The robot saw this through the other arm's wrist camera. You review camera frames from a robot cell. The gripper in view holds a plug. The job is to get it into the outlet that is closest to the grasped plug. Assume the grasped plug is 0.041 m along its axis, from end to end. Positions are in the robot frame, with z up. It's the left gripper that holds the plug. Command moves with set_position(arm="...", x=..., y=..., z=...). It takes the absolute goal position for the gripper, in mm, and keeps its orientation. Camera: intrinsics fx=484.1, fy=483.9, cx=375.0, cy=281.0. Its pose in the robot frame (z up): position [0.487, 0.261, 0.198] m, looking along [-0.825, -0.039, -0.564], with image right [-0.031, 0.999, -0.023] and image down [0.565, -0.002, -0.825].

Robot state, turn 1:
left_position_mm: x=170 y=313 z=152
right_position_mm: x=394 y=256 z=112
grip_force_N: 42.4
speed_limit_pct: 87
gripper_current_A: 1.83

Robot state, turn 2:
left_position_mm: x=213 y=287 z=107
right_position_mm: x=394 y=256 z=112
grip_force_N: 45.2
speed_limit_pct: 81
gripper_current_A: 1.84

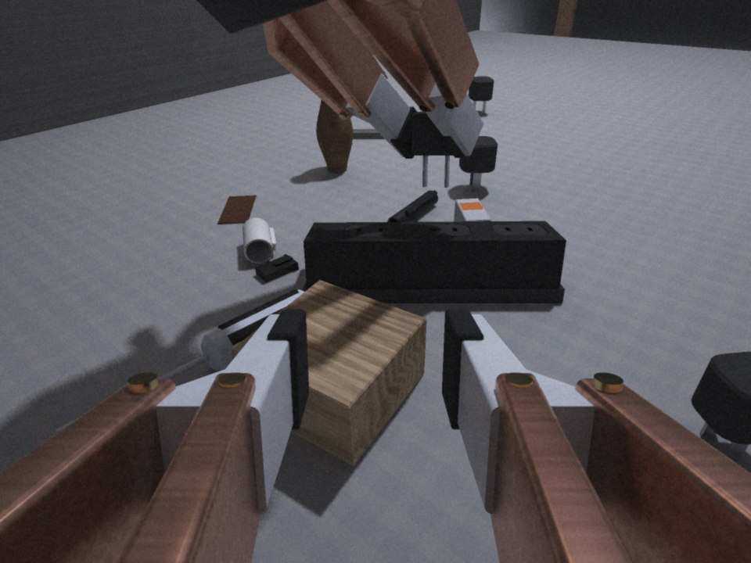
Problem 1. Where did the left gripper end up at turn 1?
x=170 y=313 z=152
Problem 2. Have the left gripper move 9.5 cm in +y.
set_position(arm="left", x=213, y=382, z=107)
